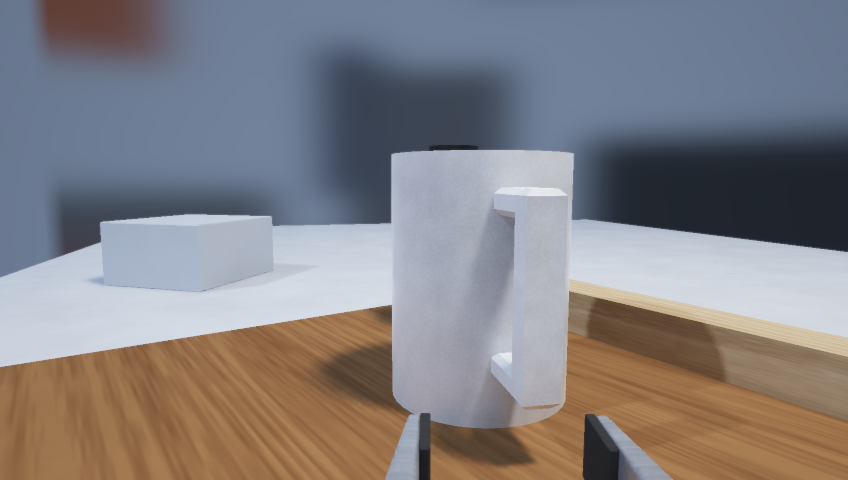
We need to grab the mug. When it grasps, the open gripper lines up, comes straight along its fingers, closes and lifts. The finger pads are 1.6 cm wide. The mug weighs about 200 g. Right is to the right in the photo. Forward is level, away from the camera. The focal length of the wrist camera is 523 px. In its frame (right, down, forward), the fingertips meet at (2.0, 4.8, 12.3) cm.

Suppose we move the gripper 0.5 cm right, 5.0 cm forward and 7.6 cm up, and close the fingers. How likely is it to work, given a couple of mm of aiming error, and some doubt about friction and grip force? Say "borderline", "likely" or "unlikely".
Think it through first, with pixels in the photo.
Open fingertips: (443, 136) and (558, 136)
Their height above the table: 9.8 cm
Way in: clear.
Between the pads: nothing. They close 0.4 cm short of it.
Answer: unlikely

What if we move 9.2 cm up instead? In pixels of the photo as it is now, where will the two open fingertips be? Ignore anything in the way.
(431, 38) and (599, 38)
